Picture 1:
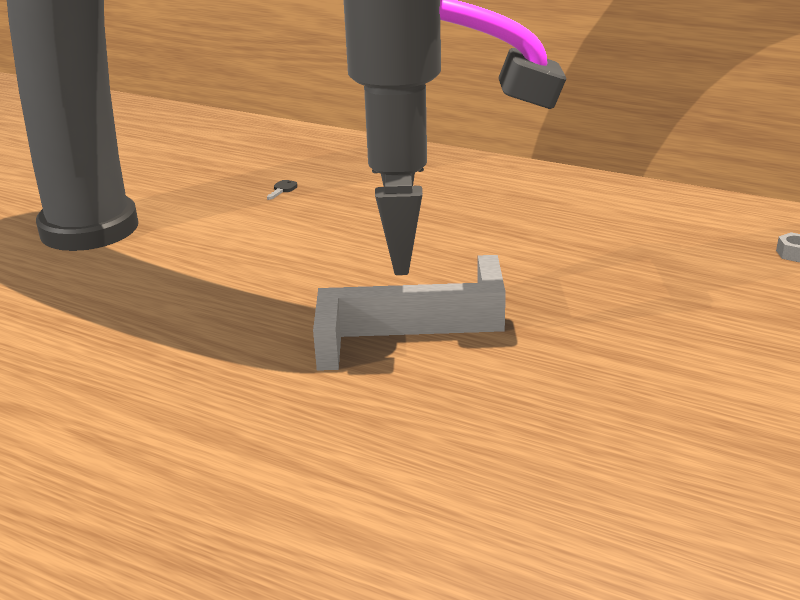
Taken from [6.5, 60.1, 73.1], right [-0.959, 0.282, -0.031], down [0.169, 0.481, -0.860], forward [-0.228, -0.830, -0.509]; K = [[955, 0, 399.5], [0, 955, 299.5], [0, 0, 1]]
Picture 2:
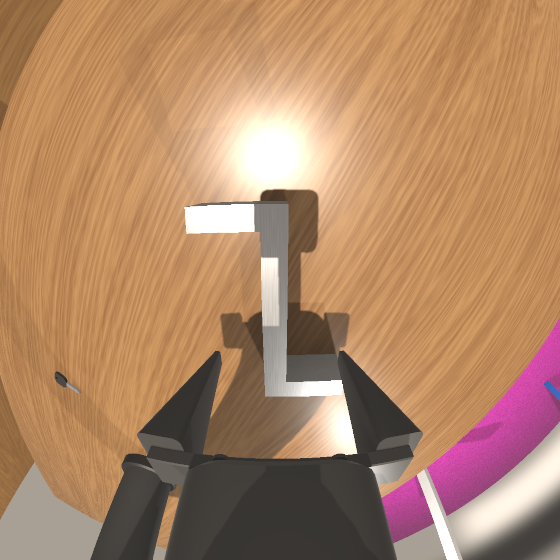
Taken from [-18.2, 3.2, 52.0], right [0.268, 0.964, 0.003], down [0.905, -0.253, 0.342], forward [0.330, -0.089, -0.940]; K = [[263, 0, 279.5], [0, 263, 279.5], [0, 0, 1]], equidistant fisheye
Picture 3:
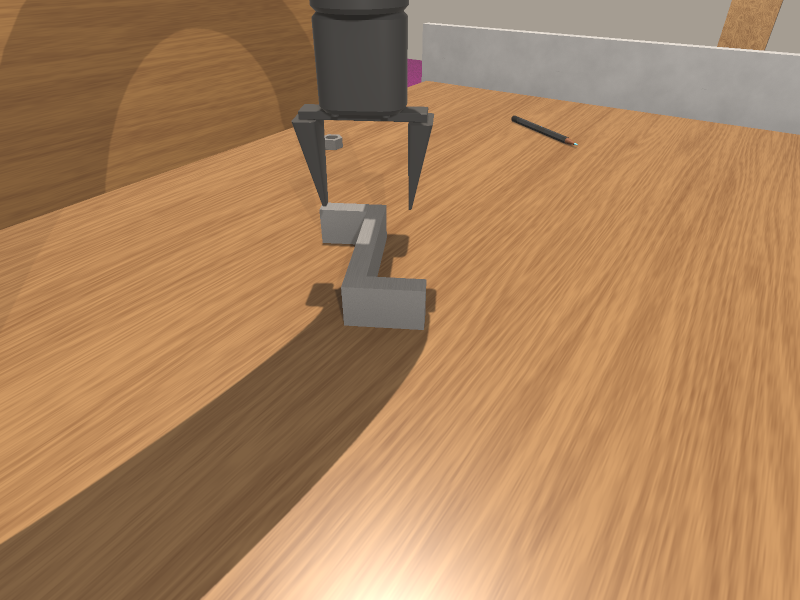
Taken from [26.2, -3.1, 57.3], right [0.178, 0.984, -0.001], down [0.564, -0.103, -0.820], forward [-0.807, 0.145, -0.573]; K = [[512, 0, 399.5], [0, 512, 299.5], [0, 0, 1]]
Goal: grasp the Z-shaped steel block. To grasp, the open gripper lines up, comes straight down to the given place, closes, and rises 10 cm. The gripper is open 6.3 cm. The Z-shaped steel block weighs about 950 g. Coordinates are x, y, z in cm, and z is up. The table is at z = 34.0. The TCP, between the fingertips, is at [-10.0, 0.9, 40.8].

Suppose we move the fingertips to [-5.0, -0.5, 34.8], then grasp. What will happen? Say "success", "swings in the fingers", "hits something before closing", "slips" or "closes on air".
hits something before closing

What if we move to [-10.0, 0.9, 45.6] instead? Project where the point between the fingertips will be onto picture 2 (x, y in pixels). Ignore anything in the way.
[280, 431]

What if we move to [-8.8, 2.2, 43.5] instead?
[313, 404]
